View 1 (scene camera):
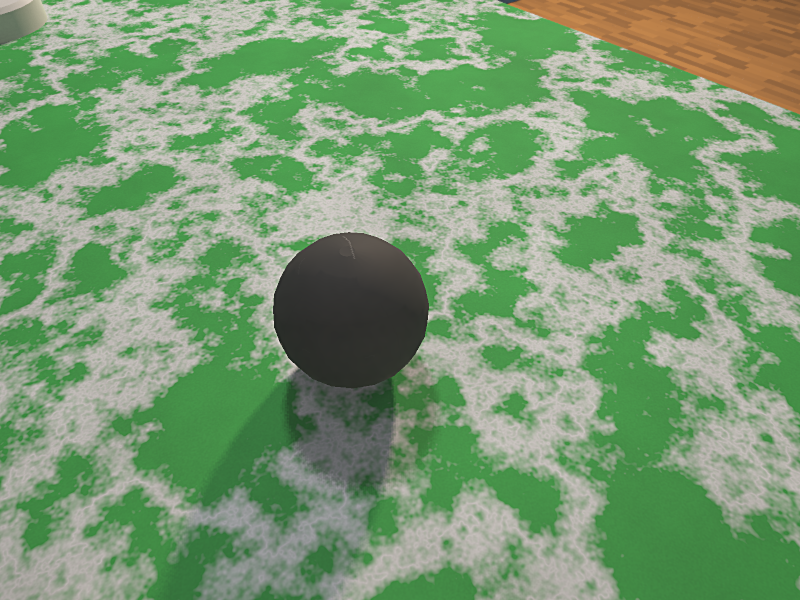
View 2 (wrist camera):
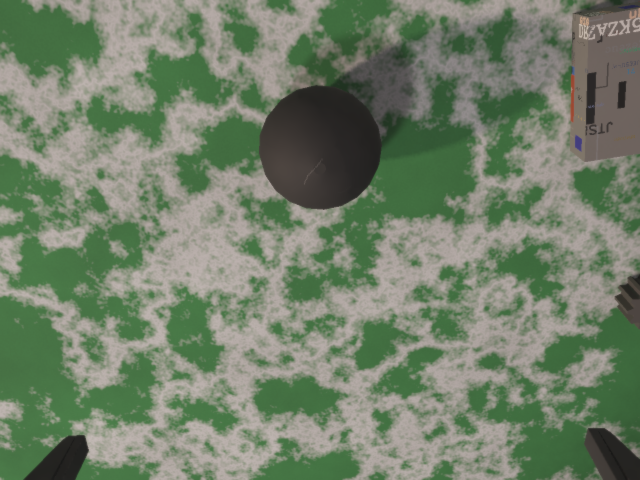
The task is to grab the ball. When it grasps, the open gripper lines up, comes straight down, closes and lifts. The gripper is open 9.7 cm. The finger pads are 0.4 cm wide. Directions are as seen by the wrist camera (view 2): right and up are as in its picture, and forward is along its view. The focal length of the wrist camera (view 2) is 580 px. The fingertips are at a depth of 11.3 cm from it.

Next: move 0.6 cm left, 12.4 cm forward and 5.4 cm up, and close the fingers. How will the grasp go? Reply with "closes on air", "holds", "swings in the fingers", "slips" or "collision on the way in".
slips

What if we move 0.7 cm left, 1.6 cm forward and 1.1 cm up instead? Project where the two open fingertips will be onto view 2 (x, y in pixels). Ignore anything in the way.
[85, 366] and [518, 360]

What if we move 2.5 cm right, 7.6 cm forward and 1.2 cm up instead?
[258, 323] and [556, 318]

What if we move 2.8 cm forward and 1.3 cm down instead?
[133, 453] and [532, 448]

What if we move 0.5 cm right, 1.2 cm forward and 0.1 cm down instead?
[134, 428] and [582, 422]
